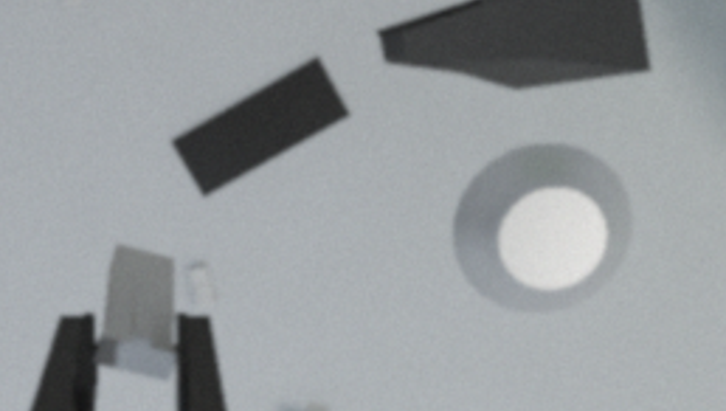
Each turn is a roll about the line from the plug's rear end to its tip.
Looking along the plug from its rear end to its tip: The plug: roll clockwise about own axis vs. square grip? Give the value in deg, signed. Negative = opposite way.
18
